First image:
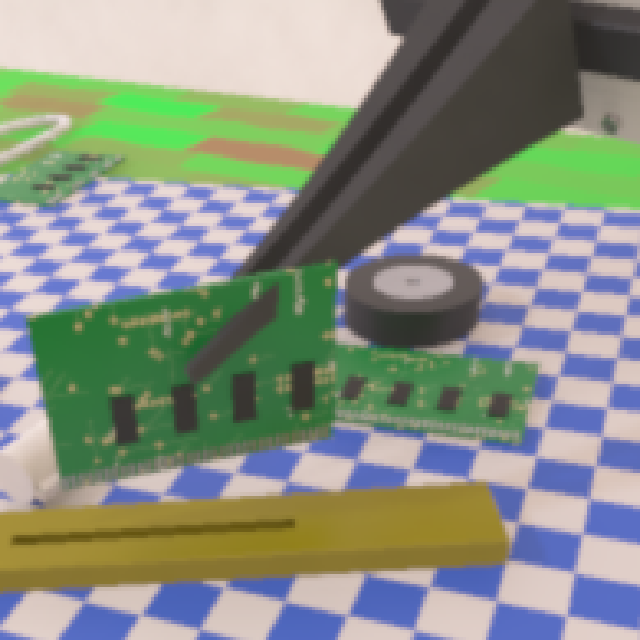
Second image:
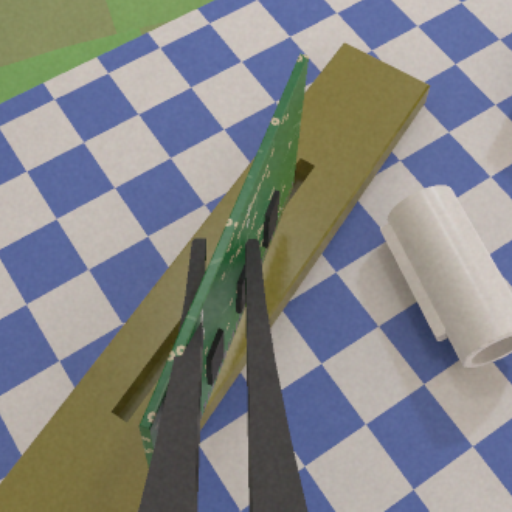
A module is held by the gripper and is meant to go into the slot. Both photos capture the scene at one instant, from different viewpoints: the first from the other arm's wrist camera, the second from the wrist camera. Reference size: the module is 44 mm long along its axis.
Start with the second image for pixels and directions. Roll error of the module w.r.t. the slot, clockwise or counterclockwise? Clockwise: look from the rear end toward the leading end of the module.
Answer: counterclockwise

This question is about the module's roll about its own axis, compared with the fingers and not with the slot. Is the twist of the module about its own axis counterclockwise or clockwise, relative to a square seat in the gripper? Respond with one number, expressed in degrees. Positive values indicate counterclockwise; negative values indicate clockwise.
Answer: -20

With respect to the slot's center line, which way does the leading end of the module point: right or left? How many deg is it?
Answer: 0 degrees

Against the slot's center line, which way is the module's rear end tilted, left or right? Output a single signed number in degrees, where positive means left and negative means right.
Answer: 0

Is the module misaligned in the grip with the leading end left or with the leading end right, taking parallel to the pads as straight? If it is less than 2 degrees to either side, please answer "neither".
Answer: neither

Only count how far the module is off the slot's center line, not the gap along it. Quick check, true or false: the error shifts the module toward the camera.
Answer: True

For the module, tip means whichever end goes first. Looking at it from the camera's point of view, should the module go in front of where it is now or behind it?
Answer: behind
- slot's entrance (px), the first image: (151, 532)
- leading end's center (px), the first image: (199, 462)
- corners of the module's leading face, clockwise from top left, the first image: (66, 486), (326, 435), (328, 439), (67, 490)
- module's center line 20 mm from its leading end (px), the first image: (192, 389)
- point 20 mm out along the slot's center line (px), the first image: (142, 463)
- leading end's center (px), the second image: (231, 331)
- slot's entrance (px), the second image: (221, 279)
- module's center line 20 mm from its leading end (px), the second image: (232, 285)
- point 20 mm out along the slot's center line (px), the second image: (221, 233)
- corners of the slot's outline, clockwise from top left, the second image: (300, 157), (315, 165), (126, 422), (110, 411)
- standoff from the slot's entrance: 12 mm
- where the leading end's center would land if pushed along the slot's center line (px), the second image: (231, 354)
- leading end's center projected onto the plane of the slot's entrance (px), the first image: (203, 502)
